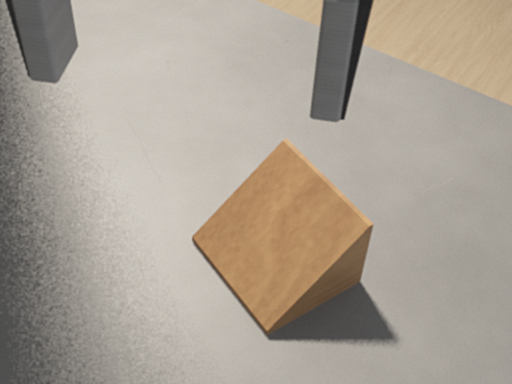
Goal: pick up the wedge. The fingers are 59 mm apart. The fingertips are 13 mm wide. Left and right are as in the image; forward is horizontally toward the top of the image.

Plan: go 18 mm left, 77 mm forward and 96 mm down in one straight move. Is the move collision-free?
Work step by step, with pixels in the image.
Path of the gripper's tip: (189, 81) to (163, 146)
Height above the table: 135 mm to 40 mm
Nothing is in the way.
Answer: Yes
